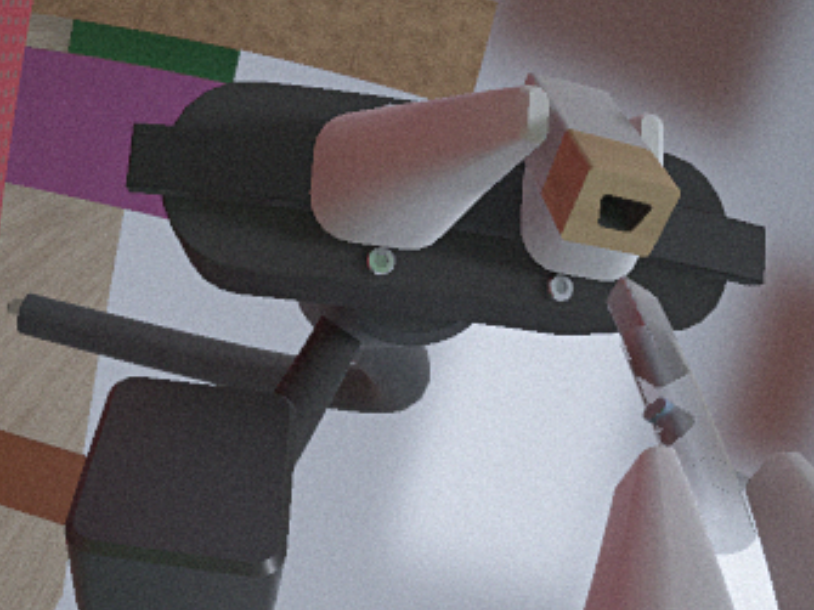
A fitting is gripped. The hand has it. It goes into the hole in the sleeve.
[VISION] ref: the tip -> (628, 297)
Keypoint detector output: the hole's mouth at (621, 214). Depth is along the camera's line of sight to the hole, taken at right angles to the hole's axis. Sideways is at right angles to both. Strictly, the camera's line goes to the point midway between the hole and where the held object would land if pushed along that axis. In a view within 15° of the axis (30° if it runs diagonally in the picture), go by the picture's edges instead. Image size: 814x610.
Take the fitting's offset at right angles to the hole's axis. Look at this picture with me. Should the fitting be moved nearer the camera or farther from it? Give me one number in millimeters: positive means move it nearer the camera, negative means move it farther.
+4 mm
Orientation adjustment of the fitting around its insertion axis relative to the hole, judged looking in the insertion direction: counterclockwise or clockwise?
counterclockwise
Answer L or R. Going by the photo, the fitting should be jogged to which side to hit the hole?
R
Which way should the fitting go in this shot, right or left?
It should go right.
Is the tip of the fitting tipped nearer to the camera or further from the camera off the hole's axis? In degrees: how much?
2° nearer
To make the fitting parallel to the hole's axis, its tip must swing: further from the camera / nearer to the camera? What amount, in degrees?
2° further
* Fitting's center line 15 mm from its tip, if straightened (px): (676, 404)
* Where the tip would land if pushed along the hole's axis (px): (605, 250)
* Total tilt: 2°
